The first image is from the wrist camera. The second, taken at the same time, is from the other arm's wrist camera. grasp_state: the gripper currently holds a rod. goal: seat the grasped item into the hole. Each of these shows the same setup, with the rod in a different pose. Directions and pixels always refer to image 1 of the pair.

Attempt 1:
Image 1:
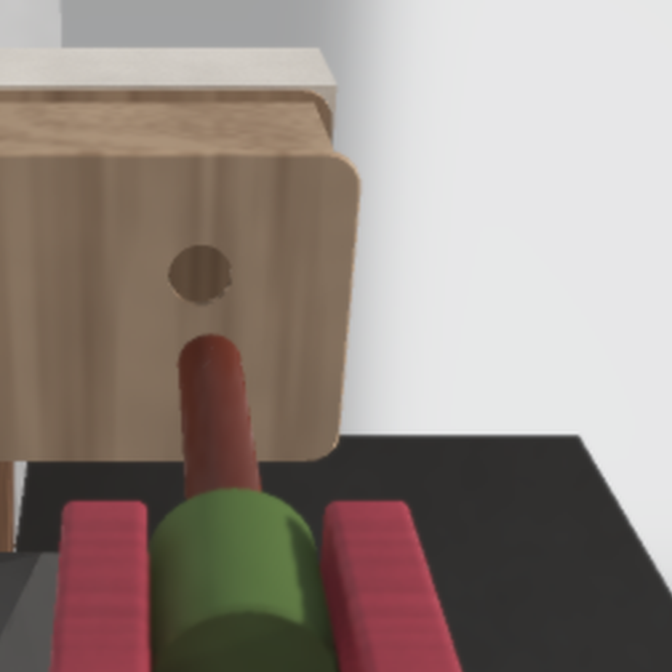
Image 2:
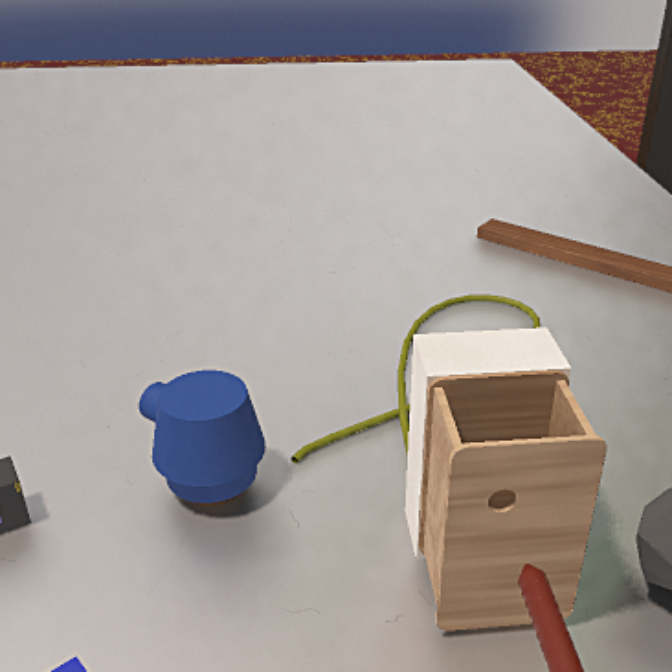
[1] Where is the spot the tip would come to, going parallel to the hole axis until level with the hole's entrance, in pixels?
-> (200, 275)

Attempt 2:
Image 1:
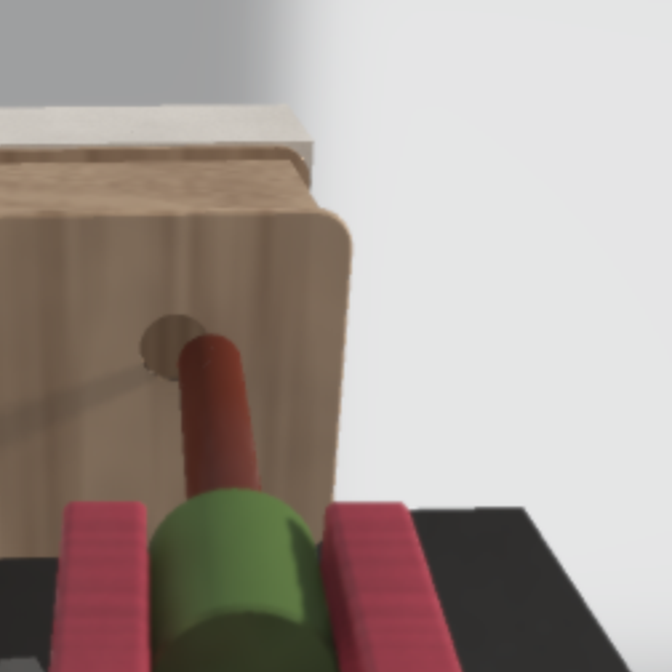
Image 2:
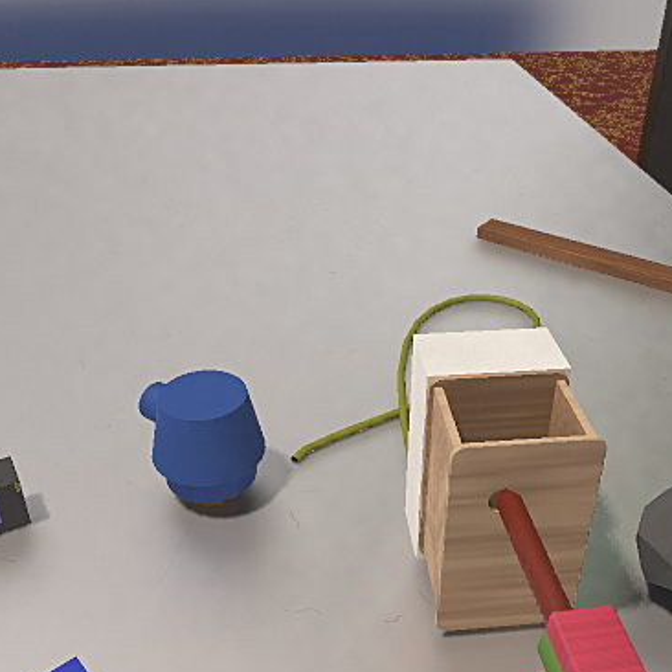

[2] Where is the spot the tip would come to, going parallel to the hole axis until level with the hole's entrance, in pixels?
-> (207, 348)

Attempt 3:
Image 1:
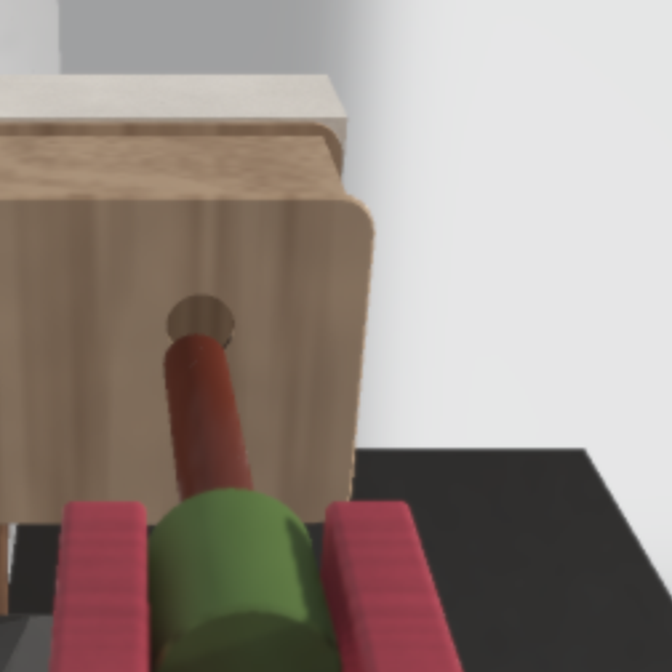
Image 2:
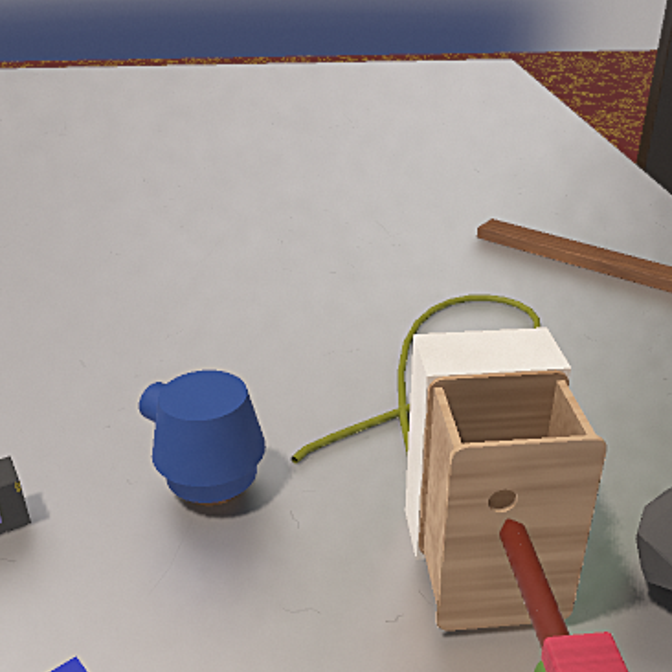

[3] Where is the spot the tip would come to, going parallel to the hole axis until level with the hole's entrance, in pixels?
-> (190, 326)

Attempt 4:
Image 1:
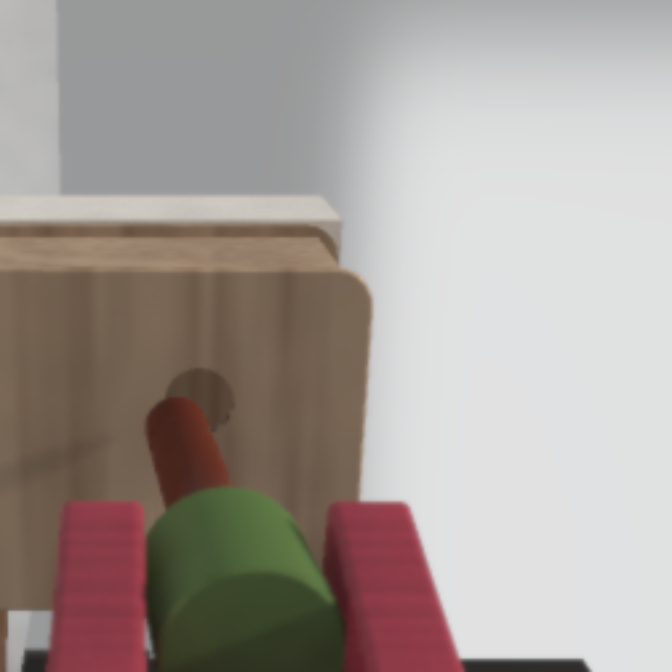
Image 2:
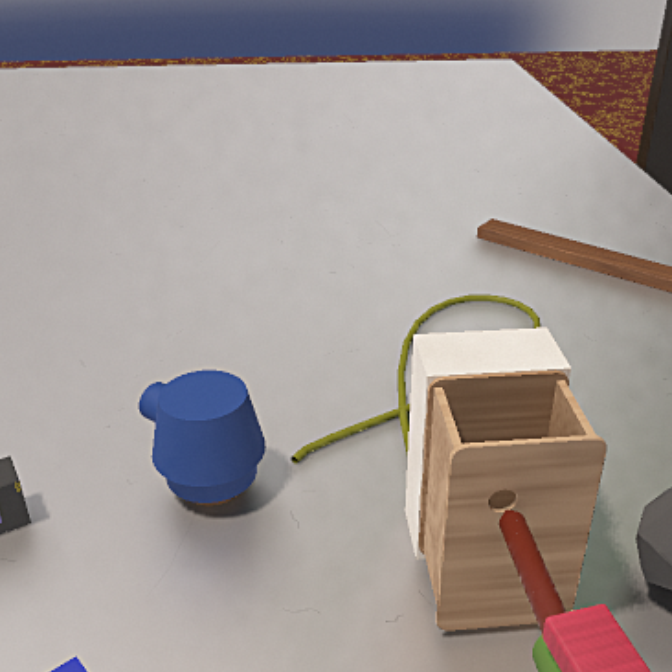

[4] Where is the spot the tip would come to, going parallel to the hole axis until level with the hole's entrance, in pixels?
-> (172, 414)
